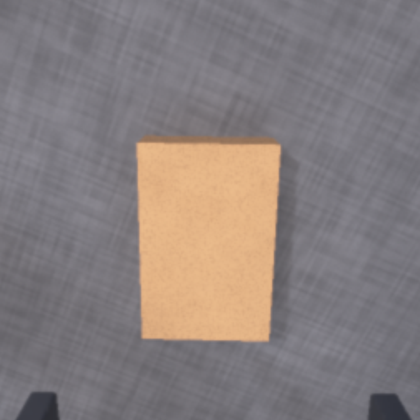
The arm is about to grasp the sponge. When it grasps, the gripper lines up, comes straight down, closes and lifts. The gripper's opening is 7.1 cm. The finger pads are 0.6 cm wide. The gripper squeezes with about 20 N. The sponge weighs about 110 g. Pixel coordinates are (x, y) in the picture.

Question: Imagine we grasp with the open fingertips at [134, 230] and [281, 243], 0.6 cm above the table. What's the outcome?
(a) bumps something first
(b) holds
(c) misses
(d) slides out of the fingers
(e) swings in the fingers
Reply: b
